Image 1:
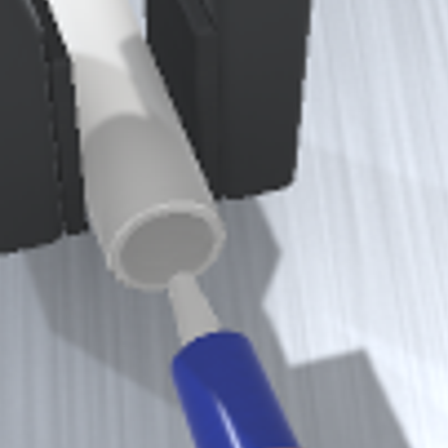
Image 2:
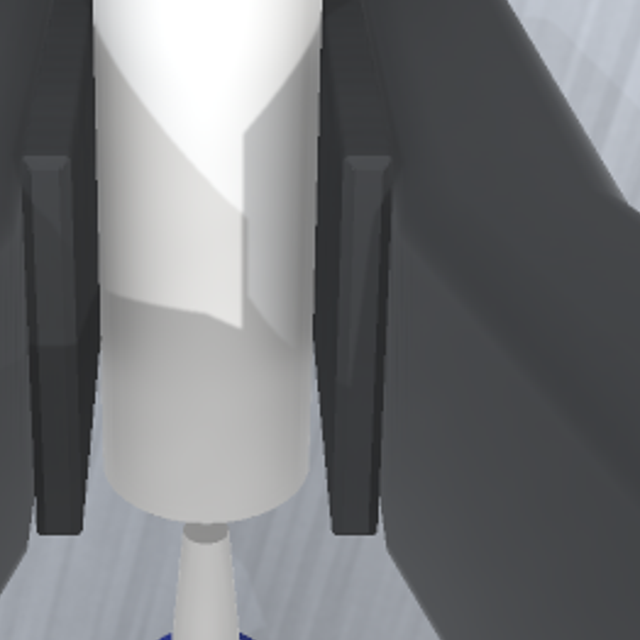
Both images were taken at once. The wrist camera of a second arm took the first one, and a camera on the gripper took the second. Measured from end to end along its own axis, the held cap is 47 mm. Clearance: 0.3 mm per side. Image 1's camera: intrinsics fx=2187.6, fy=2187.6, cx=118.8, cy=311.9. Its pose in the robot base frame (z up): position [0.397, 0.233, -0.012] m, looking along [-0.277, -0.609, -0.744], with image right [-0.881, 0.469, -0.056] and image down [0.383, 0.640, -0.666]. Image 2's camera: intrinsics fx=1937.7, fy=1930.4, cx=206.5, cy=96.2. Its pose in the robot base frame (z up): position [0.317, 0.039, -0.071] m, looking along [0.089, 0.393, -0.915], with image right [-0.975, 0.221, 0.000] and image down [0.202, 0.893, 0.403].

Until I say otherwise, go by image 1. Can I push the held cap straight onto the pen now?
Yes. It's lined up and straight, so push it straight on.
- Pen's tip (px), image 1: (180, 282)
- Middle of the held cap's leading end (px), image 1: (167, 249)
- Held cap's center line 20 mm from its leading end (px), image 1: (114, 114)
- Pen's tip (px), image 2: (205, 529)
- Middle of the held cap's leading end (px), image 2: (206, 465)
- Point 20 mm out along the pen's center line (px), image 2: (205, 231)
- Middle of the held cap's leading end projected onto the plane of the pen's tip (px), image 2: (206, 530)
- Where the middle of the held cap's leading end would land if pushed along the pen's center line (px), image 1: (180, 282)
